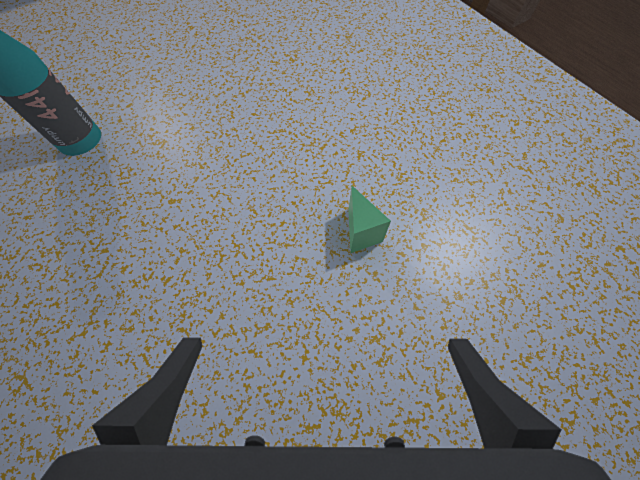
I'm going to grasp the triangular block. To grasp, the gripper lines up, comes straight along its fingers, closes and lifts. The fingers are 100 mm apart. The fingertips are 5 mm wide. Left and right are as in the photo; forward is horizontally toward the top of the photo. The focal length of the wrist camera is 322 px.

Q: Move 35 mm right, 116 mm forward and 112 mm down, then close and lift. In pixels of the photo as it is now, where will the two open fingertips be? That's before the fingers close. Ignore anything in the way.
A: (306, 221) and (421, 221)

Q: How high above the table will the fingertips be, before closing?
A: 22 mm

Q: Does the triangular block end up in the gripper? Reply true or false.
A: true

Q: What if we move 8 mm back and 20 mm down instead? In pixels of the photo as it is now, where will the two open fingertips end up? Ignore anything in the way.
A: (213, 365) and (434, 366)

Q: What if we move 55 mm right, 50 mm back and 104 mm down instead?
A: (333, 446) and (492, 448)

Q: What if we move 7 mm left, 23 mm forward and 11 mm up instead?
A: (185, 279) and (431, 279)

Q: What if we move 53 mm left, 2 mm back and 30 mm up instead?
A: (3, 336) and (313, 338)
